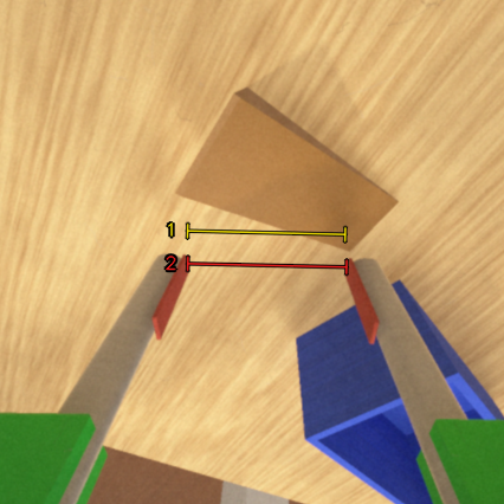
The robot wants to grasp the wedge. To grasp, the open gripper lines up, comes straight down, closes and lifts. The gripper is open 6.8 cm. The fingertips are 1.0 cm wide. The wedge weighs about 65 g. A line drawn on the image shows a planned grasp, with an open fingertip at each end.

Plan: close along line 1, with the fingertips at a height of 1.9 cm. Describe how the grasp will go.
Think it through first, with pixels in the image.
Open fingertips: (187, 230) and (345, 234)
Way in: clear.
The fingers overlap it by 0.6 cm from their tips.
They meet a corner or a slope.
That's too steep for friction to hold.
Answer: It slips out of the fingers as they lift.
